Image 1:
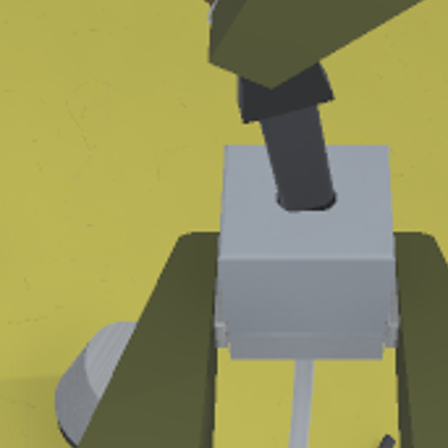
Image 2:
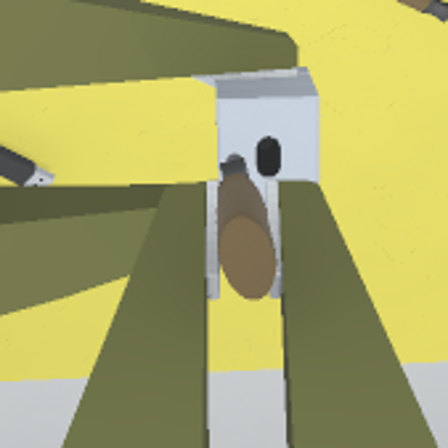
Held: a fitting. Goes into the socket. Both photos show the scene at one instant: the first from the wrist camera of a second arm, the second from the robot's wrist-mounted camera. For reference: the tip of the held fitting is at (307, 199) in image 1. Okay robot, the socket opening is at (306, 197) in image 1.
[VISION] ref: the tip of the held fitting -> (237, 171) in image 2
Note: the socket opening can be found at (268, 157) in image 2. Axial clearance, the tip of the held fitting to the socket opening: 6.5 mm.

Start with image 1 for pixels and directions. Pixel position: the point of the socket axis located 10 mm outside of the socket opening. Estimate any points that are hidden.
(306, 139)
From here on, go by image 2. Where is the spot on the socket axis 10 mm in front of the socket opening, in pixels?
(272, 176)
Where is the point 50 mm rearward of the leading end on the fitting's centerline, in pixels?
(246, 249)
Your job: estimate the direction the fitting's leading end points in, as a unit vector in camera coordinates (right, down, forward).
[-0.01, -0.23, 0.97]
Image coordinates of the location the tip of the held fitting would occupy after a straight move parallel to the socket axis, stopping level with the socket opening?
(235, 159)
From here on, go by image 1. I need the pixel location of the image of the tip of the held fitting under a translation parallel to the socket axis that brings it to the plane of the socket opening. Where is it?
(307, 235)
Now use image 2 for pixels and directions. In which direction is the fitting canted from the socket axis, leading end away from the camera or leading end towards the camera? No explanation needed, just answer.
away
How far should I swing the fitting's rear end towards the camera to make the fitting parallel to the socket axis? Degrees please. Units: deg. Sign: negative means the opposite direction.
-7.9
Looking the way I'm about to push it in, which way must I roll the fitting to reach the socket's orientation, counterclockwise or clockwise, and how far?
Clockwise, 12.8°.
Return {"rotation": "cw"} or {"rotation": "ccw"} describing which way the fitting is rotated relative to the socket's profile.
{"rotation": "ccw"}
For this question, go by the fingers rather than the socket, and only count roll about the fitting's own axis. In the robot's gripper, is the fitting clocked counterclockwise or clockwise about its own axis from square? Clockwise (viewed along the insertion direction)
counterclockwise
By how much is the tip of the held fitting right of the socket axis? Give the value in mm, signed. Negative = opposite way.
-5.3
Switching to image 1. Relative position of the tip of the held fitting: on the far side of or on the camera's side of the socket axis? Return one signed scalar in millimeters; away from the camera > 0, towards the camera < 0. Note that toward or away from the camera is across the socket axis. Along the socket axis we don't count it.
-5.4
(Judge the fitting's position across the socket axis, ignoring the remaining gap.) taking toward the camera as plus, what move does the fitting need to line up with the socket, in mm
-5.4 mm
